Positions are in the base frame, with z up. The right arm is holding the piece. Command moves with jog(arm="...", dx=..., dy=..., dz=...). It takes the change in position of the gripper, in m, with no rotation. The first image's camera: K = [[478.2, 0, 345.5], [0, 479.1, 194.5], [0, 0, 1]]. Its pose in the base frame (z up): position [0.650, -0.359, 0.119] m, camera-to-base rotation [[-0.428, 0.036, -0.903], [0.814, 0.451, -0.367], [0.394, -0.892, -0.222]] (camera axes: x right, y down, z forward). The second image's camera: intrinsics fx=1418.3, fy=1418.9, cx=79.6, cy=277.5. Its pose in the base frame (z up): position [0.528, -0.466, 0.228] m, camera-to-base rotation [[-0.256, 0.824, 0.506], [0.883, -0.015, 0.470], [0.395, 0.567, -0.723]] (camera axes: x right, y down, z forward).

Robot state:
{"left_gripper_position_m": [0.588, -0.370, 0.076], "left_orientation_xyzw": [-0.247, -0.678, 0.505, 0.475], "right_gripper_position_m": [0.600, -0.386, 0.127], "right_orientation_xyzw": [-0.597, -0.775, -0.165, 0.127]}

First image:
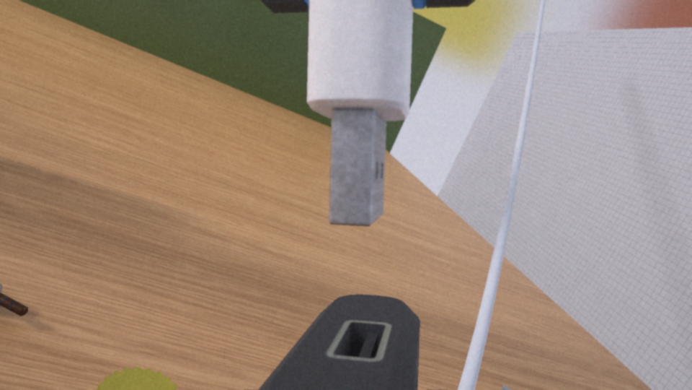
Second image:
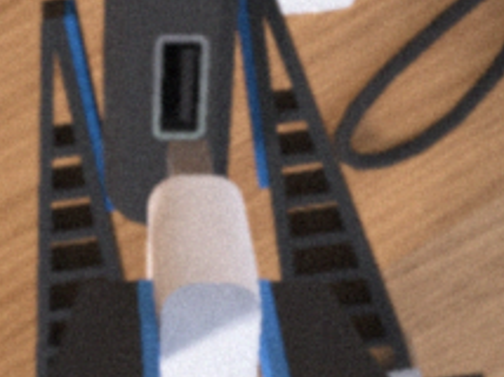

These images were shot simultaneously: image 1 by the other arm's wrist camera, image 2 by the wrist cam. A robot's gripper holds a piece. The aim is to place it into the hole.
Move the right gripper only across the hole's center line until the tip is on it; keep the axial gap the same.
jog(arm="right", dx=-0.005, dy=-0.001, dz=-0.001)
